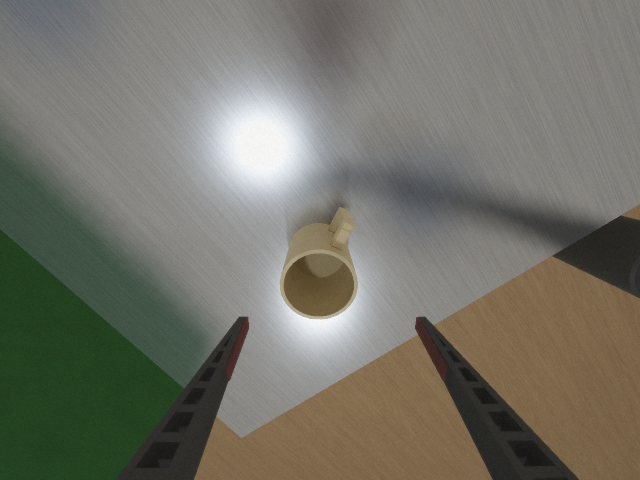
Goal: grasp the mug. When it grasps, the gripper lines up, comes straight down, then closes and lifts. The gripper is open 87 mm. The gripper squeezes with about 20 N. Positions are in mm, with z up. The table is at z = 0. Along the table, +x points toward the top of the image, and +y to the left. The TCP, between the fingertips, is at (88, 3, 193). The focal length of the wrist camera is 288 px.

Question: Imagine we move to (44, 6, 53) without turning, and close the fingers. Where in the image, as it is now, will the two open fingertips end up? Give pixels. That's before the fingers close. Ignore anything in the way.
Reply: (280, 278) and (364, 279)

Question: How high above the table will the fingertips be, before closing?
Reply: 53 mm

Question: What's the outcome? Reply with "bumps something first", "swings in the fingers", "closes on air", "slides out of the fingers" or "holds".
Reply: holds
